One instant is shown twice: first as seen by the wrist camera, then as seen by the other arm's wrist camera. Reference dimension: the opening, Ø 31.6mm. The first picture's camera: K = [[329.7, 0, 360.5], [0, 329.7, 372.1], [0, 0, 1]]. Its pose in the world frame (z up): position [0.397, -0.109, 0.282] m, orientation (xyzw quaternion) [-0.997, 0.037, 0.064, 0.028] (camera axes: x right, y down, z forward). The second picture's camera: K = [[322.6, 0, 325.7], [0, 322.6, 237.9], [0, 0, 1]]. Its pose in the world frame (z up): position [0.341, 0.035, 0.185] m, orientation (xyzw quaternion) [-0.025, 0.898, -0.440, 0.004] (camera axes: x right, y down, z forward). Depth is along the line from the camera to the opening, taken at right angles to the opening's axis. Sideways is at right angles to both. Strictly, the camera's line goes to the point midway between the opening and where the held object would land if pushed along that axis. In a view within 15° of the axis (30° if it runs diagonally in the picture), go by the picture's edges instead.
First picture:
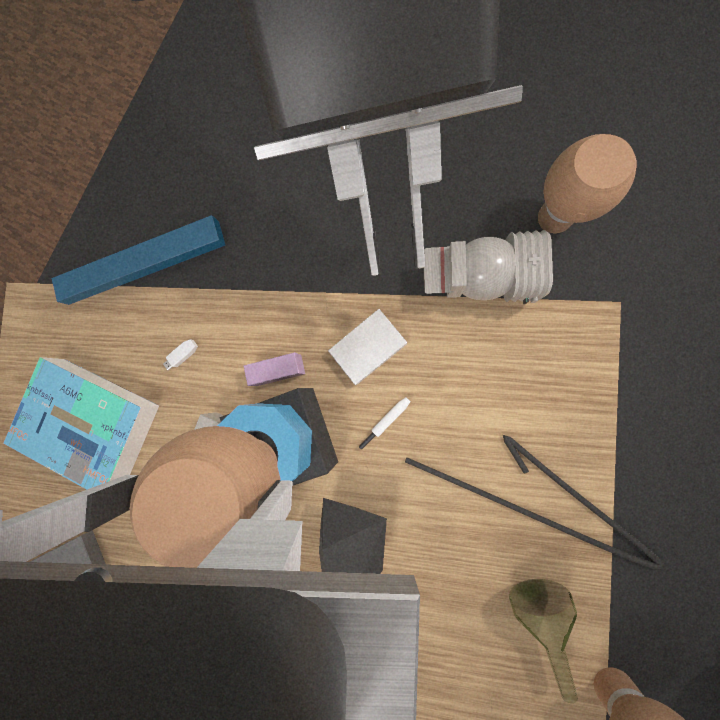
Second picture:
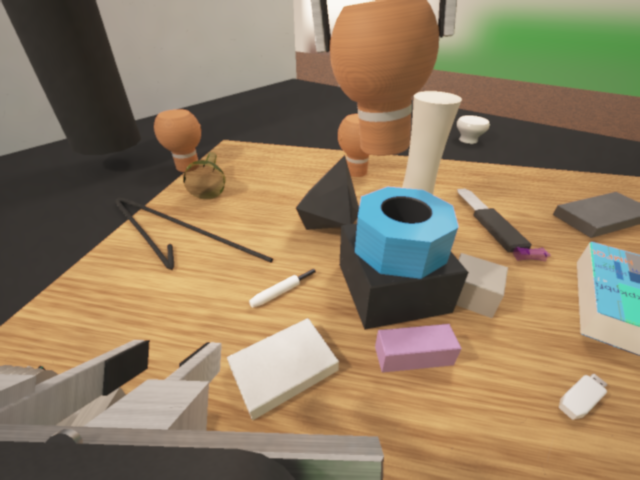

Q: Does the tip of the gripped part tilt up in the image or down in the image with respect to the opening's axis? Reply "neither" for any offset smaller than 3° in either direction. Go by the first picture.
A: up
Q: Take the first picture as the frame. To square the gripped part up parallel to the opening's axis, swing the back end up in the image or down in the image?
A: up
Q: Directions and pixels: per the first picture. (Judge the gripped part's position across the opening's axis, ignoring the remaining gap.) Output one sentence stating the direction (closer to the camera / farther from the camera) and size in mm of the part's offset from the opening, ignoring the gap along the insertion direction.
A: The part is 19.2 mm closer to the camera.
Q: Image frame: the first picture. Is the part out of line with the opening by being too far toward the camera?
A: Yes
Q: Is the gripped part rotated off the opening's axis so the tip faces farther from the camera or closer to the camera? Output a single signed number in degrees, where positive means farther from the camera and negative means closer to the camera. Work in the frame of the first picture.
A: 7
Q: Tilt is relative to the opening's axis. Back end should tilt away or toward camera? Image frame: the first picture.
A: away
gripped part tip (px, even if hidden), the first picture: (251, 464)
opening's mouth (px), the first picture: (254, 455)
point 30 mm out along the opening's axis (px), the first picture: (230, 466)
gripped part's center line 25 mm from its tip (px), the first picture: (234, 477)
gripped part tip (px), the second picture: (385, 146)
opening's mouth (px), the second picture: (406, 209)
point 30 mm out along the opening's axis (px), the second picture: (414, 166)
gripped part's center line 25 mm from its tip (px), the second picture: (384, 100)
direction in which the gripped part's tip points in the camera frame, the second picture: [0.13, 0.80, 0.59]
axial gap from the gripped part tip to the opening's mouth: 43.0 mm
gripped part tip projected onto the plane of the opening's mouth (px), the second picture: (376, 210)
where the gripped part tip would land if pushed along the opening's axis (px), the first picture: (281, 449)
